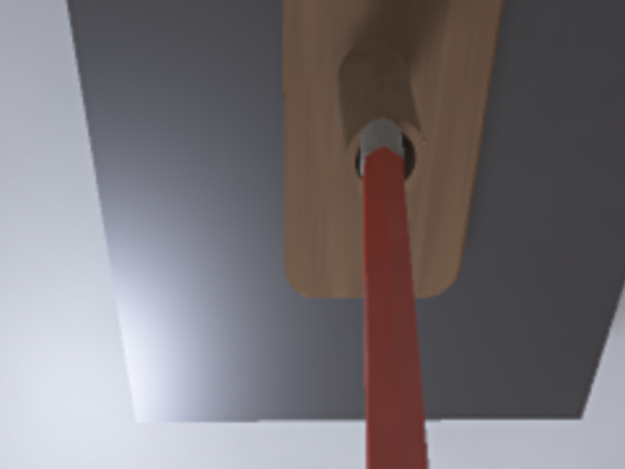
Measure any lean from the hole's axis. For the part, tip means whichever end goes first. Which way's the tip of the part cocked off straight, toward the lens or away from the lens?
Away
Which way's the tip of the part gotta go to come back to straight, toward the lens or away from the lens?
Toward
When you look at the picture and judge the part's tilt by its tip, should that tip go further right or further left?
The tip should go further left.
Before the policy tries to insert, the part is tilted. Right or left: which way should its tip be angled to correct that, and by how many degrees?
Left, 3 degrees
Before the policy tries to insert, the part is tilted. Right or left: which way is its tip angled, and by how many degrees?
Right, 3 degrees
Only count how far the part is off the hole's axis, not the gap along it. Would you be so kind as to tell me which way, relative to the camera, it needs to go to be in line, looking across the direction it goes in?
Away from the camera
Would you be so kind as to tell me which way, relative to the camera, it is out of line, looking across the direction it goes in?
Toward the camera
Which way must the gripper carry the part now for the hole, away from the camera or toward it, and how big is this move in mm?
Away from the camera, 4 mm.
